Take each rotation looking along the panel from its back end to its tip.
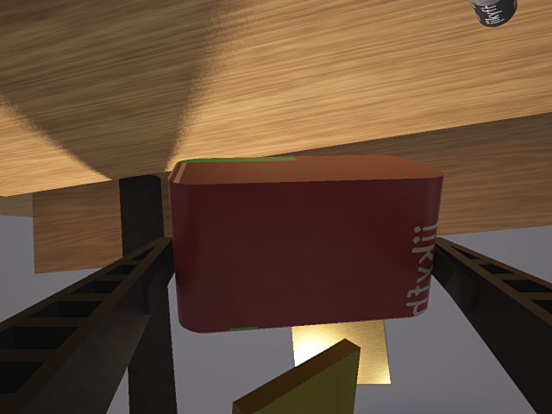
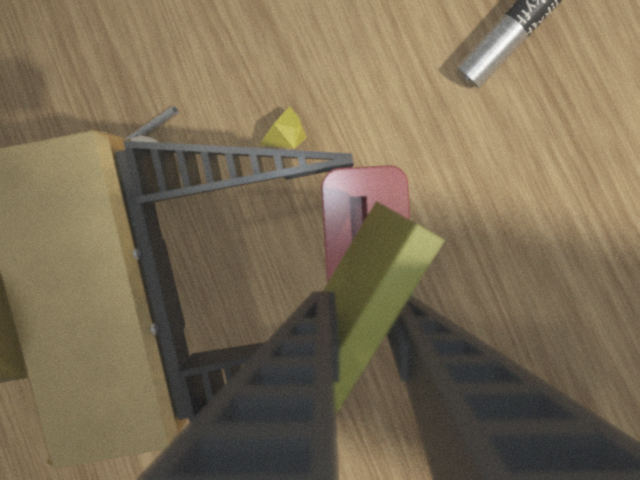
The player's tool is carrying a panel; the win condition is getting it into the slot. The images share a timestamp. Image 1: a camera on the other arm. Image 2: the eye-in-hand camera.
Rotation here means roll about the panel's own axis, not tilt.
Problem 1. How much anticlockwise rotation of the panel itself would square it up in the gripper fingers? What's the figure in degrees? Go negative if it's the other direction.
+31
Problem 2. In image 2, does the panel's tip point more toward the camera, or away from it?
away
